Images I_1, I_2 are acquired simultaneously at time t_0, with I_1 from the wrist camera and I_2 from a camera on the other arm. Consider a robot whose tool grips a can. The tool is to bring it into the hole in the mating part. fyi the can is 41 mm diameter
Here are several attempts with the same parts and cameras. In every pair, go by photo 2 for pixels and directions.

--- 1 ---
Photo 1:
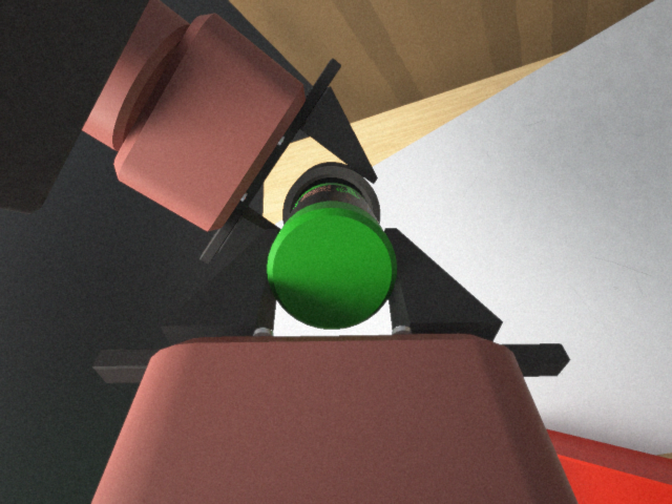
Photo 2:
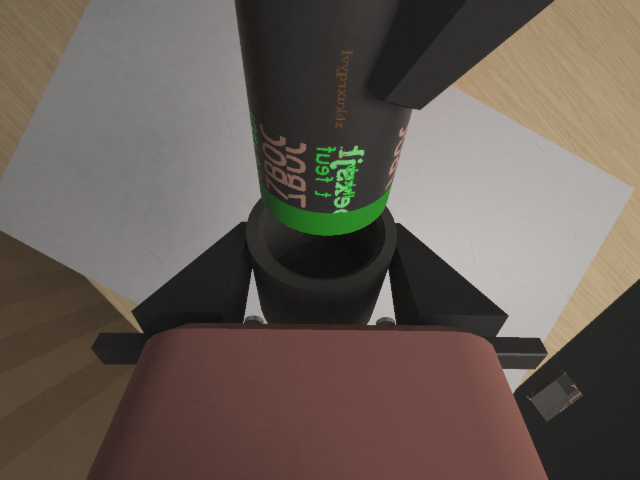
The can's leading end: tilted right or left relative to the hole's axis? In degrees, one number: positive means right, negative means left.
0

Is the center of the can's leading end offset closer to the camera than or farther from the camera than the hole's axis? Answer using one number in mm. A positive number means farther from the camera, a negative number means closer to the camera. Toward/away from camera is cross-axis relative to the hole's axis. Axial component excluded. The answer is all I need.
0.0

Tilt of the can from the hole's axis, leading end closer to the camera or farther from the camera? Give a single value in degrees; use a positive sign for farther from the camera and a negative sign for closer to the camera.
0

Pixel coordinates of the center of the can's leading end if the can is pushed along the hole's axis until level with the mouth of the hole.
[321, 225]

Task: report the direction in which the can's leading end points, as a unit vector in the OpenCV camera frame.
[-0.04, 0.62, 0.78]

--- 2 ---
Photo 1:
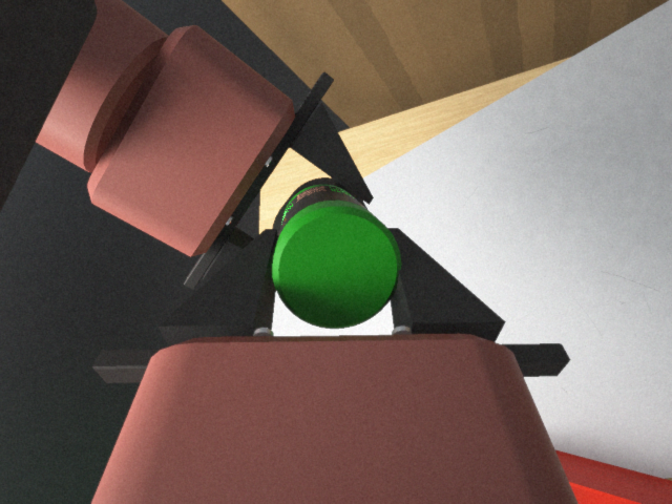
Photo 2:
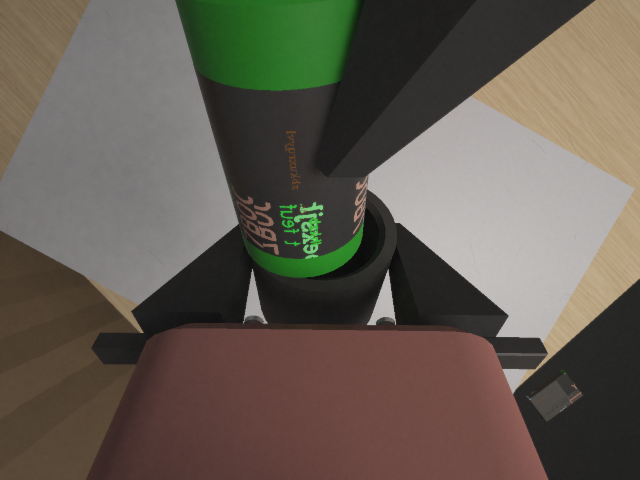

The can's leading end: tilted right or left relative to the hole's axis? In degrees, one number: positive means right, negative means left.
4

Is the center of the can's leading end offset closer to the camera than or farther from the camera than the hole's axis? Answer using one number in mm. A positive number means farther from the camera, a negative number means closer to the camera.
-5.3

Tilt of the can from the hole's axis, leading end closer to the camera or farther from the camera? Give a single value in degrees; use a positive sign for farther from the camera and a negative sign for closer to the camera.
-3

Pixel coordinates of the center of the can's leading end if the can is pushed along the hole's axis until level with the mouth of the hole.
[303, 236]

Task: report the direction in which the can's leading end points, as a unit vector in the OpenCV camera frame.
[0.02, 0.67, 0.74]
